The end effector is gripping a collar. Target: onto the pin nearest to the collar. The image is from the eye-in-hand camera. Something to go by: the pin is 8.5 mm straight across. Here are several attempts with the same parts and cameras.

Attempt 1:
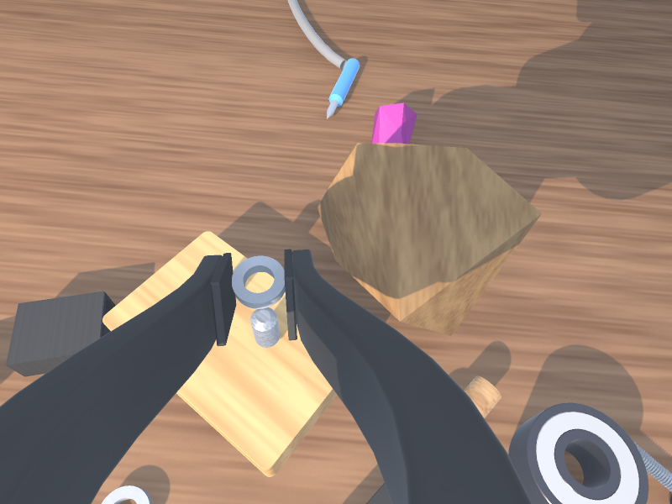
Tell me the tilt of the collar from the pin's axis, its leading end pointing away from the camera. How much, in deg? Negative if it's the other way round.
2
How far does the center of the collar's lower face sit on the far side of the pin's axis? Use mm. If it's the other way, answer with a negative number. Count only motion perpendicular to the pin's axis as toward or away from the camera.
4.9
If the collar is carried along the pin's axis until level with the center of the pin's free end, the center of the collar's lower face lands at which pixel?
[263, 301]

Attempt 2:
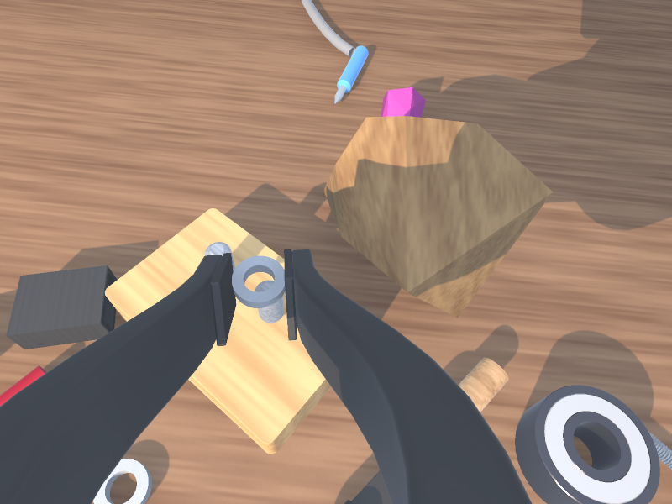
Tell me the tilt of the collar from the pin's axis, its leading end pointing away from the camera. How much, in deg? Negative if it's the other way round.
2
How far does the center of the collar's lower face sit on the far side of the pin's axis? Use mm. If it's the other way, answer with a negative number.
-0.6
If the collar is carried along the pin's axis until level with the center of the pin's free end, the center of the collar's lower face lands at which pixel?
[261, 291]
